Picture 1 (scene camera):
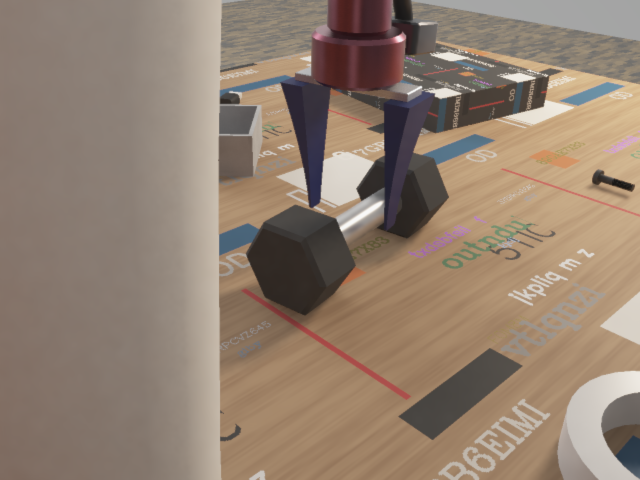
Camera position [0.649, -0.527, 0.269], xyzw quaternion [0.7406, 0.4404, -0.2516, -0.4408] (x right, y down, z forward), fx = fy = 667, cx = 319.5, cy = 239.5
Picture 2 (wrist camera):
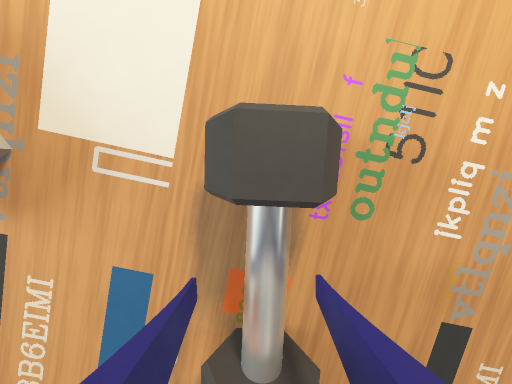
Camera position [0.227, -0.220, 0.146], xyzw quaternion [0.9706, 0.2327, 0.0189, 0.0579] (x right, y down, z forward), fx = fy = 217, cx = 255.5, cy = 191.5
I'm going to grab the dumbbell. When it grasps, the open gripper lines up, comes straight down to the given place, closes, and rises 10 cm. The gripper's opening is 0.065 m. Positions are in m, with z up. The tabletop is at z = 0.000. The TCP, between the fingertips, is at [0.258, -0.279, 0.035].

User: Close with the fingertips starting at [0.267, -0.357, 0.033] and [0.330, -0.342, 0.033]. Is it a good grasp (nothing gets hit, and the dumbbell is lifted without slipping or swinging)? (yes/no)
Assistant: no
